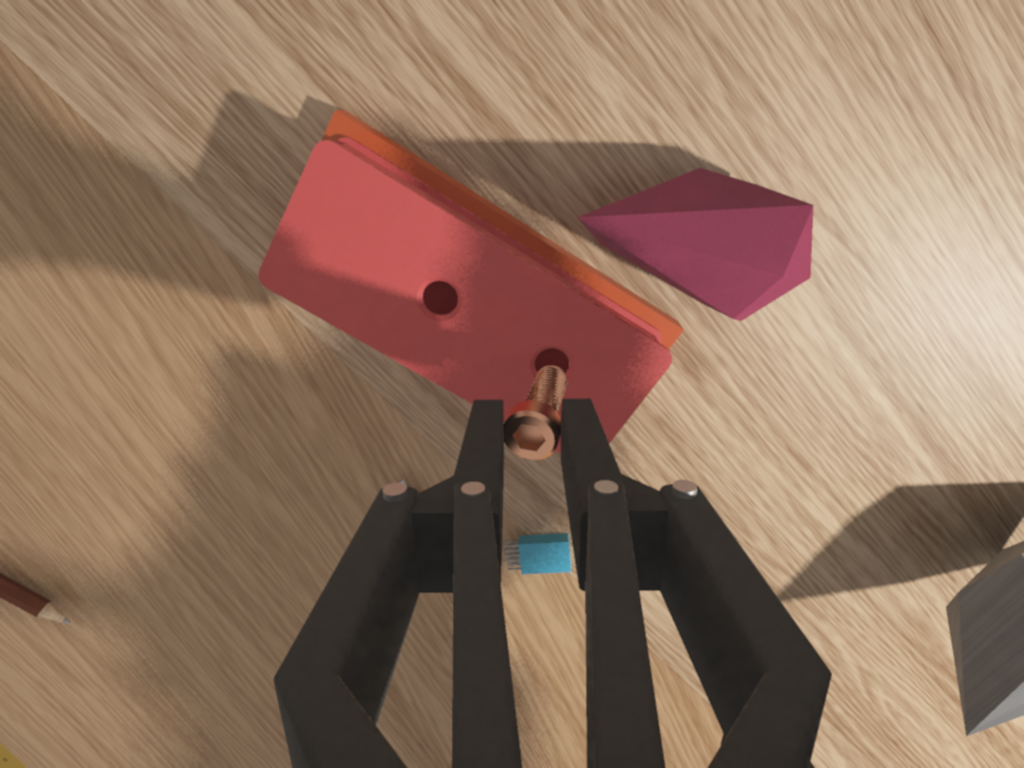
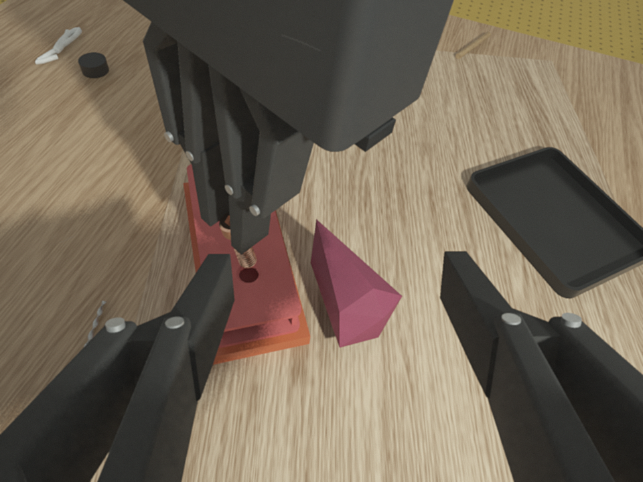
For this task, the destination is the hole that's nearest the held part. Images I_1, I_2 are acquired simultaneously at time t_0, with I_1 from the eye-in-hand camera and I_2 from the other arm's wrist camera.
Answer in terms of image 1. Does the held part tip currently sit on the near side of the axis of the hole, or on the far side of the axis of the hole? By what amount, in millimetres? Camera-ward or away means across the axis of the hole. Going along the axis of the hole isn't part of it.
near side, 0.3 mm

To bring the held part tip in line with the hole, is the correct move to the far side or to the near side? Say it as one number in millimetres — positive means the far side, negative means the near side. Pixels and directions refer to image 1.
0.3
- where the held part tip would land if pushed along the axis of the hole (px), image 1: (551, 364)
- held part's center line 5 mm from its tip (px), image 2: (246, 256)
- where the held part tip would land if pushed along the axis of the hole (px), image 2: (249, 272)
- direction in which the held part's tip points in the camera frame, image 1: [0.23, -0.46, 0.86]
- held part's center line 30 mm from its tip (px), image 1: (532, 428)
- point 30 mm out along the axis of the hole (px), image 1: (553, 405)

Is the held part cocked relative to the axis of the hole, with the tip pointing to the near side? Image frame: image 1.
yes

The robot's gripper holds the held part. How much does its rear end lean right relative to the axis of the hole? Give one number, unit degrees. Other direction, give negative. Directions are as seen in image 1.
-11

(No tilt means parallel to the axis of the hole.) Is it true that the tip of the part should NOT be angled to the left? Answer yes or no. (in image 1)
no
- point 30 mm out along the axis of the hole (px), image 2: (246, 243)
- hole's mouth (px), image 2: (248, 273)
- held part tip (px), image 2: (248, 261)
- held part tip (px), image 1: (552, 379)
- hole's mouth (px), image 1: (551, 365)

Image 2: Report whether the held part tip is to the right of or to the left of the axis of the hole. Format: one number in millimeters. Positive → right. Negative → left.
0.2

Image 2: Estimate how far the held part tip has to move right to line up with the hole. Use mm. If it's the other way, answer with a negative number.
-0.2

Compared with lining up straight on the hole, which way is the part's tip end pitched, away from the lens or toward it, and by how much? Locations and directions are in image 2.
Toward the lens, 6°
